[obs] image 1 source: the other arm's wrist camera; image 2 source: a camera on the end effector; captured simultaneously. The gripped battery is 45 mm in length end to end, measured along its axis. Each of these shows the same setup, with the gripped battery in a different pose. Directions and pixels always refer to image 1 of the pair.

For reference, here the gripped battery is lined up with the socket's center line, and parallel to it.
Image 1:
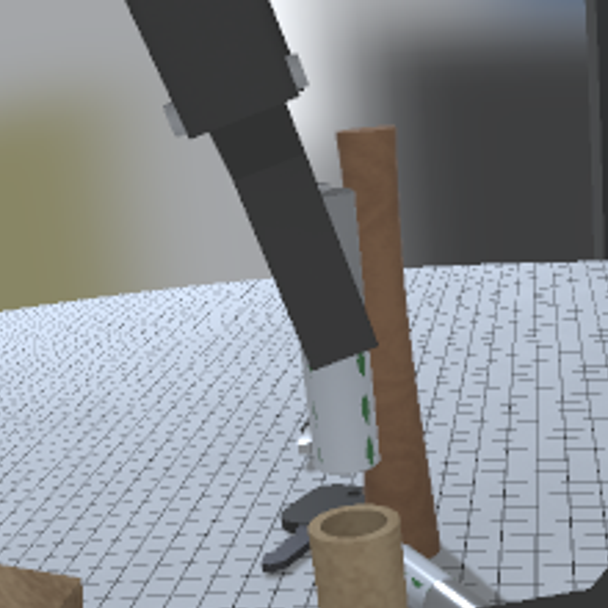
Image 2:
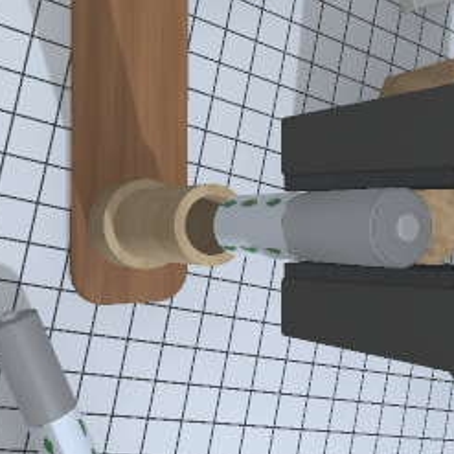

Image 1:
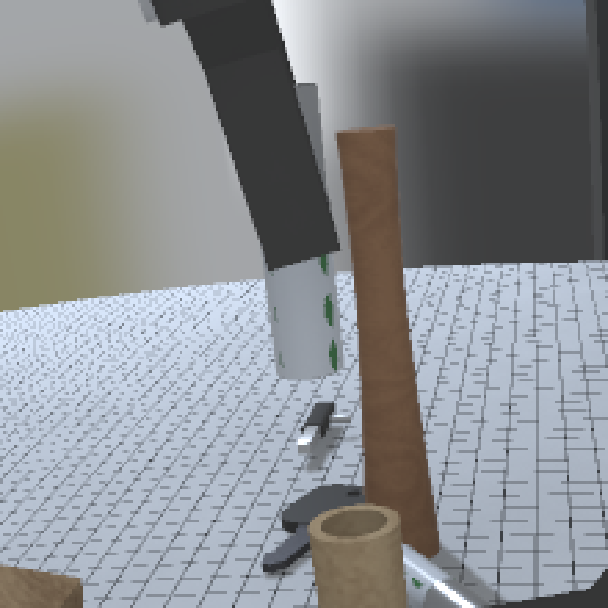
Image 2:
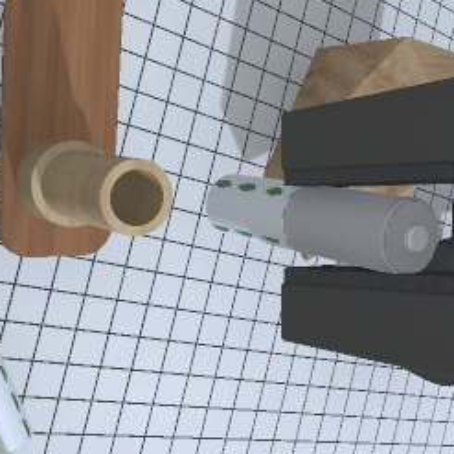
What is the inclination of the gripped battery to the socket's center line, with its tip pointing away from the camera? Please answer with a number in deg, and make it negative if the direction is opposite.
0
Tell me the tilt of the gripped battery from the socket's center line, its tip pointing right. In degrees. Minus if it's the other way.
0
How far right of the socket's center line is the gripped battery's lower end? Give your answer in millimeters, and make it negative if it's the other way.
-4.0
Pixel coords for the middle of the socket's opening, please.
(353, 523)
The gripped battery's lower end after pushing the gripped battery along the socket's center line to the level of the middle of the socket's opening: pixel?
(329, 530)
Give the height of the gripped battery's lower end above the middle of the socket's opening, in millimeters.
27.2

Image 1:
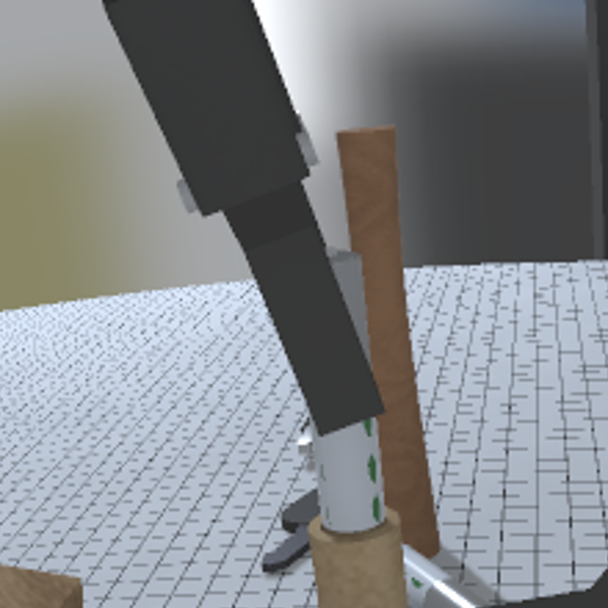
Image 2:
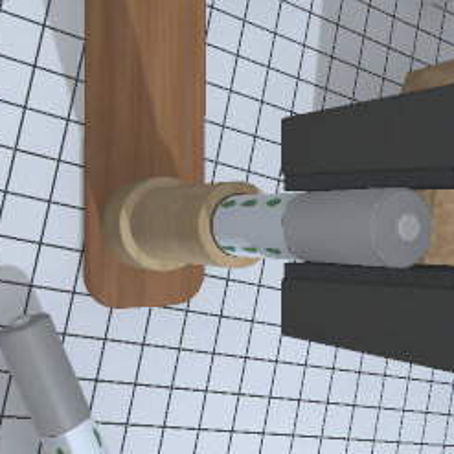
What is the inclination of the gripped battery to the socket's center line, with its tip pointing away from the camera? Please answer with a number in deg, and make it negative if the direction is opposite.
0
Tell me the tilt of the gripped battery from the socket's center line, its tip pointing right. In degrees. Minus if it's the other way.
0
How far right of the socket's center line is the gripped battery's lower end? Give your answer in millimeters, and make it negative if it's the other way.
+0.1
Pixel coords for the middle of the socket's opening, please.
(353, 523)
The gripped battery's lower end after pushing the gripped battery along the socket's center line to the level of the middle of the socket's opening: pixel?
(354, 522)
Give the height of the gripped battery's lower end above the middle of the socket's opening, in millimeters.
0.4
